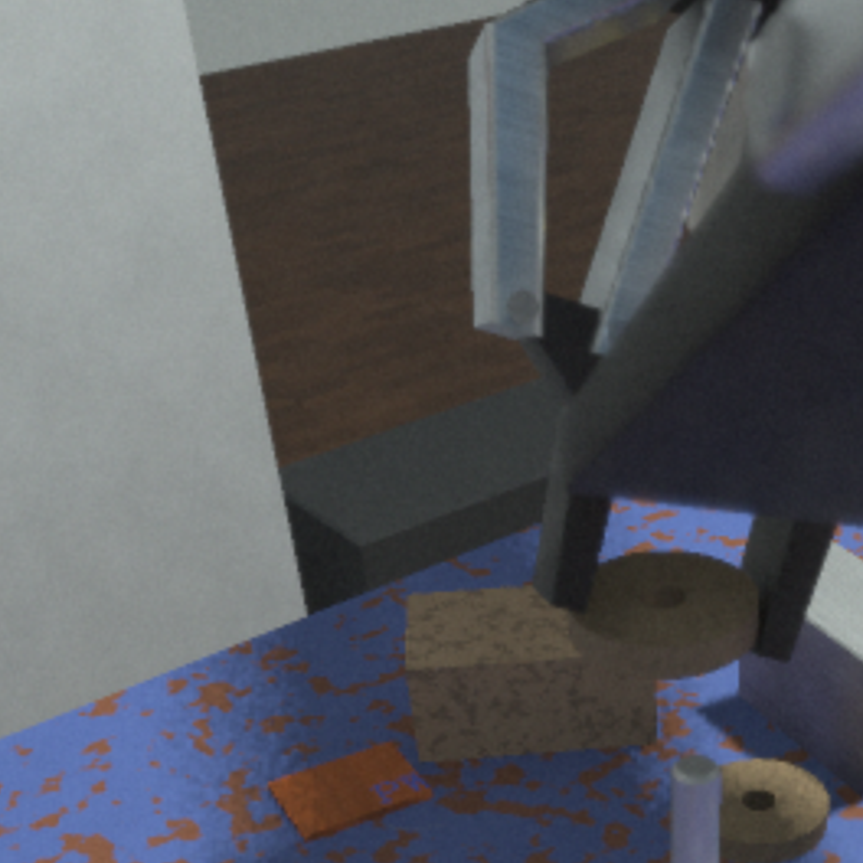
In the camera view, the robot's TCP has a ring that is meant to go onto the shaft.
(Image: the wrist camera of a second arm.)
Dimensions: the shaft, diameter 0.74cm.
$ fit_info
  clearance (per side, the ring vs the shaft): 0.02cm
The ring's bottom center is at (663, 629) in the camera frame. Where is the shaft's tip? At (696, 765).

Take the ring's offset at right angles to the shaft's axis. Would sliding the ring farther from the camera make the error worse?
Yes
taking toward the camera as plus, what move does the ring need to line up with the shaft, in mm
+35.8 mm
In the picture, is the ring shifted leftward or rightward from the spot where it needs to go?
It's shifted leftward.
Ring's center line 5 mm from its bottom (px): (662, 602)
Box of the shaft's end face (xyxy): [676, 754, 715, 777]
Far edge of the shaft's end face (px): (695, 754)
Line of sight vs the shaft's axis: 54°
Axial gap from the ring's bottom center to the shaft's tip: 2.1 mm
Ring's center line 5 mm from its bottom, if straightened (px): (662, 602)
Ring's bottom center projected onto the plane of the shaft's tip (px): (663, 640)
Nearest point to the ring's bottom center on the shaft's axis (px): (696, 754)
